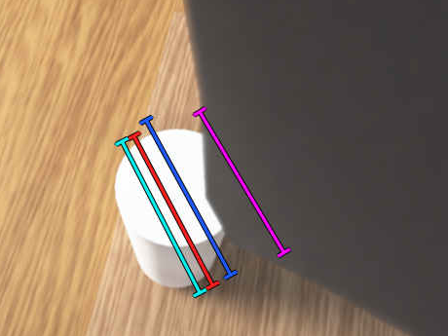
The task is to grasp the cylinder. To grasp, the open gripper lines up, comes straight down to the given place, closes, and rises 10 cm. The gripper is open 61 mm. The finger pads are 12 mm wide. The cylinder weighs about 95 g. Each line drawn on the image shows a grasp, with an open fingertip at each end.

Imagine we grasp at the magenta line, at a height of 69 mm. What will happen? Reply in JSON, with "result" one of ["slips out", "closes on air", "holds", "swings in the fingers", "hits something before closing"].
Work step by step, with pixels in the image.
Open fingertips: (199, 111) and (284, 252)
Way in: clear.
The fingers overlap it by 21 mm from their tips.
They meet a corner or a slope.
That's too steep for friction to hold.
Answer: {"result": "slips out"}
